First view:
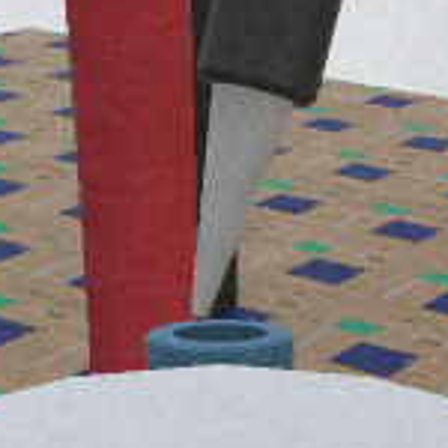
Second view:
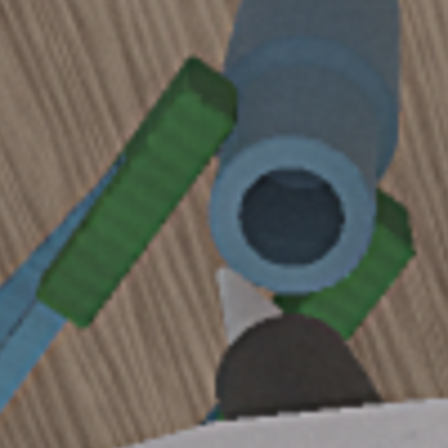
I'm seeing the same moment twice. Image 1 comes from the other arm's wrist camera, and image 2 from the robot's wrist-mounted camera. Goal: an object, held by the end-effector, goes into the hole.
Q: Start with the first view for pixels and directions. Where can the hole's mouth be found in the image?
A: (219, 332)
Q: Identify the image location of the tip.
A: (198, 316)
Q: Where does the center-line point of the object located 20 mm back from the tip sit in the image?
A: (242, 141)
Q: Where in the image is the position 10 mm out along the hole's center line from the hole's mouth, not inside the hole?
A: (219, 248)
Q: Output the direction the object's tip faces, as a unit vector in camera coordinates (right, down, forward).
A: [-0.25, 0.97, 0.09]
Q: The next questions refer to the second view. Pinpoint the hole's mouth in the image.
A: (291, 217)
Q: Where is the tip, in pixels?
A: (225, 274)
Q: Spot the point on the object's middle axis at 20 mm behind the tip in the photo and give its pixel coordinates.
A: (270, 353)
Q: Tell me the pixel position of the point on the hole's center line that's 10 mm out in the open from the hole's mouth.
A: (286, 251)
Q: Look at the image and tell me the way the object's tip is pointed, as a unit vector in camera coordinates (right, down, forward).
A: [-0.29, -0.46, 0.84]
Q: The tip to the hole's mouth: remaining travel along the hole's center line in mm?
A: 3.5 mm
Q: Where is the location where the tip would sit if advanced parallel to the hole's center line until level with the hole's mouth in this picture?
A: (228, 262)
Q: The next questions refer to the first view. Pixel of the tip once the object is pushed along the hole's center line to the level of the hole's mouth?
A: (198, 346)
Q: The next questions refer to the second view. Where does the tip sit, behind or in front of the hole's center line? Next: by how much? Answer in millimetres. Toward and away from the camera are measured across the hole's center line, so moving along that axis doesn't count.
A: behind, 6.3 mm
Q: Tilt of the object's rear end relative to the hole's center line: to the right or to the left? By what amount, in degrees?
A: right, 17°
